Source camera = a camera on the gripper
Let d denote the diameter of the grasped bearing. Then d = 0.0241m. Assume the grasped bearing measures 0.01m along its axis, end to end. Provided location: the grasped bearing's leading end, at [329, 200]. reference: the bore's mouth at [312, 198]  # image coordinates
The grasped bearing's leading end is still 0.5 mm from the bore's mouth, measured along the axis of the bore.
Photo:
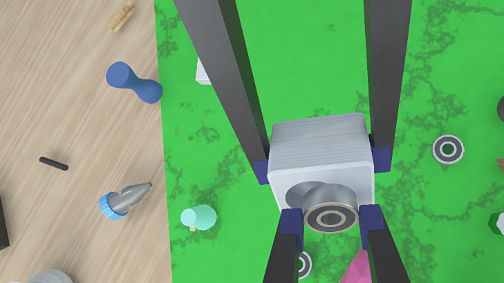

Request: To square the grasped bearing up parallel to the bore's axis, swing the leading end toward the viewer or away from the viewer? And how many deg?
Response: 0 degrees

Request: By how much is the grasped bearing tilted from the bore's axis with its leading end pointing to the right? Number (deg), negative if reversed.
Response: 0

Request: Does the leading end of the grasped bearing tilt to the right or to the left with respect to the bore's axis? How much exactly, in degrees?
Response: 0 degrees

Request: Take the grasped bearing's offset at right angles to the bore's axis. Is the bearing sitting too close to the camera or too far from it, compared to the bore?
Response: Too far

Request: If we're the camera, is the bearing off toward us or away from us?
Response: away from us

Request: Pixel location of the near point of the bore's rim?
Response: [311, 181]

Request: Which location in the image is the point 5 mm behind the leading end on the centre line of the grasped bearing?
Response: [330, 209]

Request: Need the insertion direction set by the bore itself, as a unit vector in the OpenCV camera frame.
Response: [-0.01, -0.73, 0.68]

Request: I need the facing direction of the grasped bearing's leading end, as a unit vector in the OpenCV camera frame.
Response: [-0.01, -0.73, 0.68]

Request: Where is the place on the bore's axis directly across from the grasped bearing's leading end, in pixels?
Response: [312, 199]
